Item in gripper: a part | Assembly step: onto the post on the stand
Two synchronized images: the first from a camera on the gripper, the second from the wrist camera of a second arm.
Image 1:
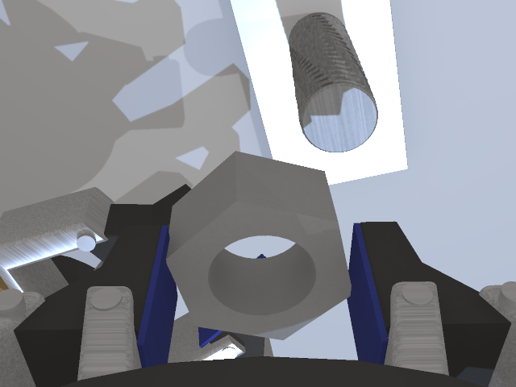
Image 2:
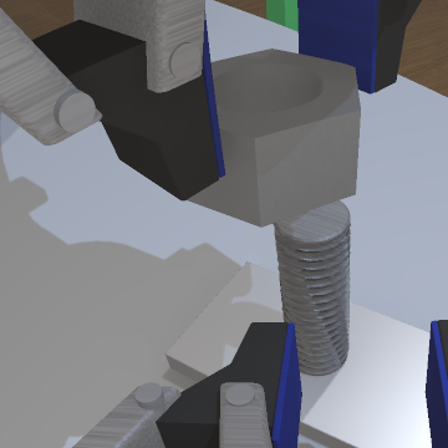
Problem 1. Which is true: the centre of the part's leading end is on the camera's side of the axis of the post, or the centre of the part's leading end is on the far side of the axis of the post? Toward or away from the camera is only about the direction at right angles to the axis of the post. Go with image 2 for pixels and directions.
camera's side
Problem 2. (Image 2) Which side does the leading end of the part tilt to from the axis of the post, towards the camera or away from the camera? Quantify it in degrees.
towards, 1°
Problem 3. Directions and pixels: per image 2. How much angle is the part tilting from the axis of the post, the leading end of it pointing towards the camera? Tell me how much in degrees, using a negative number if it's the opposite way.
+1
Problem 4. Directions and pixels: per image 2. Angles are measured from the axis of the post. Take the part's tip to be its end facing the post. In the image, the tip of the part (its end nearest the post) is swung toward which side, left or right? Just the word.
left
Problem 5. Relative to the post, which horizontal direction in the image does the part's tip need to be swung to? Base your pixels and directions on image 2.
Right
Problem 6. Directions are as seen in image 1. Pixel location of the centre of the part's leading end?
x=258, y=222
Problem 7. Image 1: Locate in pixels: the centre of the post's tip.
x=339, y=120
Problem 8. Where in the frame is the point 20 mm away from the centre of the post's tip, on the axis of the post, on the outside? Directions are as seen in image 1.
x=351, y=162
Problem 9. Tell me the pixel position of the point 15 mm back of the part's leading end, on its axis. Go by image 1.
x=261, y=270
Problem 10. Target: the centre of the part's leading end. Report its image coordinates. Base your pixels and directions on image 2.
x=268, y=167
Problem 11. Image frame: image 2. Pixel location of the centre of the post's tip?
x=311, y=214
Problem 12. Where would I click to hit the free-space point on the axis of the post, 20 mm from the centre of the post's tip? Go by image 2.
x=309, y=147
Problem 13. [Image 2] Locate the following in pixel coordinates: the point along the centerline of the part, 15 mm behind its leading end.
x=265, y=96
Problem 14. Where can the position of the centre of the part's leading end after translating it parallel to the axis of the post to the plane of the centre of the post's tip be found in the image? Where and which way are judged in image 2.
x=279, y=275
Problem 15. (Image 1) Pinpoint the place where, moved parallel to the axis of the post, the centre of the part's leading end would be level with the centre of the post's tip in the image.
x=257, y=153
